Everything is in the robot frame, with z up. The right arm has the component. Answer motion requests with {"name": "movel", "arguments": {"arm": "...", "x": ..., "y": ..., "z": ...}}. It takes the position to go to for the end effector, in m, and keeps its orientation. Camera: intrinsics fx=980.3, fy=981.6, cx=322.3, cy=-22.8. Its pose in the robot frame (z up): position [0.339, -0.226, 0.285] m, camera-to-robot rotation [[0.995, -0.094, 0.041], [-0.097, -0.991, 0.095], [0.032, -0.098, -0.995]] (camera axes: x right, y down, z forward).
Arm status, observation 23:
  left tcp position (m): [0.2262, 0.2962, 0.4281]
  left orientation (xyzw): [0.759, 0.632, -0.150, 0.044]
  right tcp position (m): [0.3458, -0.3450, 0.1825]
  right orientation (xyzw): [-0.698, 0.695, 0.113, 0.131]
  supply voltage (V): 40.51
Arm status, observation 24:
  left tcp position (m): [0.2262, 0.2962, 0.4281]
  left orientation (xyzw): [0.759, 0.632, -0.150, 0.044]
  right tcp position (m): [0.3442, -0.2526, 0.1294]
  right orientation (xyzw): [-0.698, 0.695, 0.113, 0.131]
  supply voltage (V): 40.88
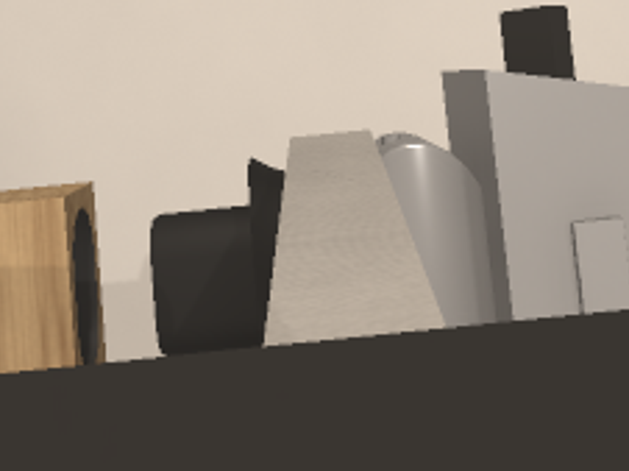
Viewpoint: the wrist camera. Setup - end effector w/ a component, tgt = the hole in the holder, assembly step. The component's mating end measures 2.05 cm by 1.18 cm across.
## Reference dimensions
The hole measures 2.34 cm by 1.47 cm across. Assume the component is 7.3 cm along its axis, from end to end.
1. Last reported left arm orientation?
[0.759, 0.632, -0.150, 0.044]
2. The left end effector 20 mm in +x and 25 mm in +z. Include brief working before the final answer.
Now at [0.2262, 0.2962, 0.4281]
Move by [0.0200, 0.0000, 0.0250]
x: 0.2262 + 0.0200 = 0.2462
y: 0.2962 + 0.0000 = 0.2962
z: 0.4281 + 0.0250 = 0.4531
Final answer: {"name": "movel", "arguments": {"arm": "left", "x": 0.2462, "y": 0.2962, "z": 0.4531}}
